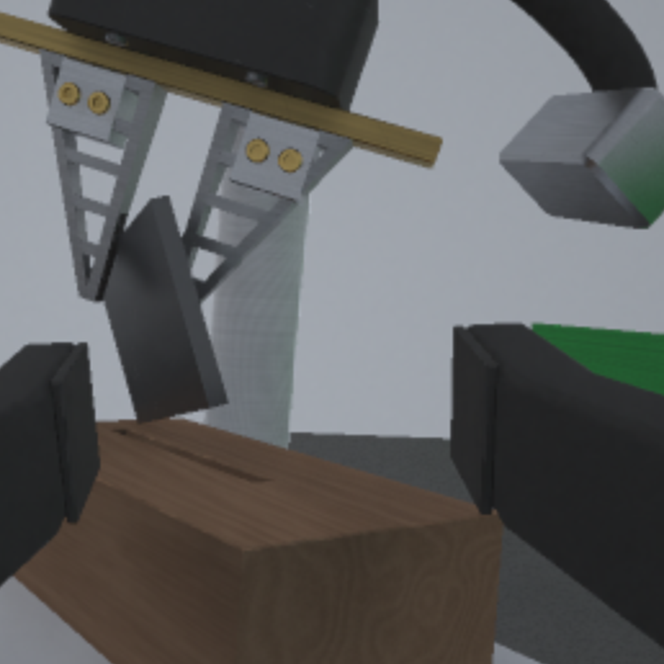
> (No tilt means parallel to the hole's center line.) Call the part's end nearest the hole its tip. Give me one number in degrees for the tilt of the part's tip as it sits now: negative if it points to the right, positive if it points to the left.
-19°

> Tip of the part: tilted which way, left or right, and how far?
19° to the right

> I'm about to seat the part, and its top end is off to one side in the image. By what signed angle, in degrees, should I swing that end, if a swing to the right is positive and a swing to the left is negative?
19°

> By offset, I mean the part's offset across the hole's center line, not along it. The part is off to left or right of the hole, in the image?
Left

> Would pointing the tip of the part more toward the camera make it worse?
Yes

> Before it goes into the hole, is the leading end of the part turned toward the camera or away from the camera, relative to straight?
toward
